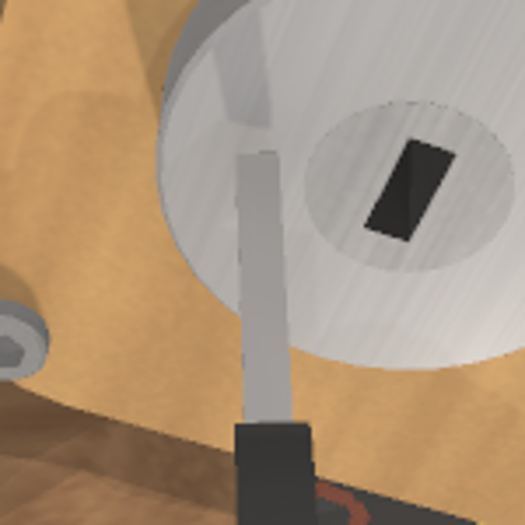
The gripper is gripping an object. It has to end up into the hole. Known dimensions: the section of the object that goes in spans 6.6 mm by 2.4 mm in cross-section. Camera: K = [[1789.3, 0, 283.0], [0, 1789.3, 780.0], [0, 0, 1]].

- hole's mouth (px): (409, 191)
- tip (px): (256, 167)
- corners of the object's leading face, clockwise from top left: (235, 153), (277, 152), (277, 180), (236, 181)
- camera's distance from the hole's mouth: 11.3 cm
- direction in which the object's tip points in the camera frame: [-0.04, -0.84, 0.54]
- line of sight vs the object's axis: 38 degrees
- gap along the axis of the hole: 1.3 mm
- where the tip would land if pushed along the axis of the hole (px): (258, 152)
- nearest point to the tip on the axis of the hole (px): (408, 206)

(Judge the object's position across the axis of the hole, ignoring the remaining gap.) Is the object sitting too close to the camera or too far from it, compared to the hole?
Too close

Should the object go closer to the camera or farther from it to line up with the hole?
Farther

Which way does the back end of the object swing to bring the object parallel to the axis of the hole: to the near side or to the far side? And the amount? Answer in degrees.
1 degree to the far side

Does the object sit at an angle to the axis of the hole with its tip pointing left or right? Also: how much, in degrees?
5 degrees left

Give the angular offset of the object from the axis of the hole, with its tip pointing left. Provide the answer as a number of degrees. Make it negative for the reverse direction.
5

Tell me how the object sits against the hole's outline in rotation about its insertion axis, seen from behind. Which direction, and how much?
Counterclockwise, 20 degrees

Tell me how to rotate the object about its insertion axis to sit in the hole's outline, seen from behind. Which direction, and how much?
Clockwise, 20 degrees
